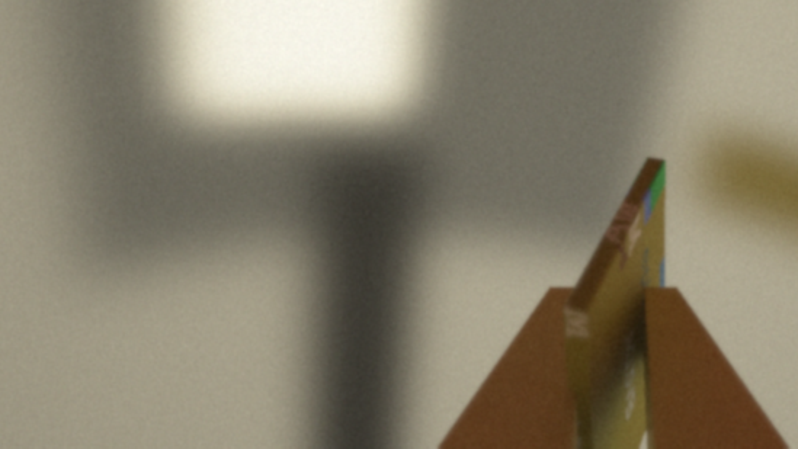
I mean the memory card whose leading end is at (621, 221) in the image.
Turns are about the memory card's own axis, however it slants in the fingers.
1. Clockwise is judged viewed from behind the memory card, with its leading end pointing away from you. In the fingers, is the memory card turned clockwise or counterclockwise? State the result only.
Counterclockwise
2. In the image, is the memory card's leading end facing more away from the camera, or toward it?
Toward
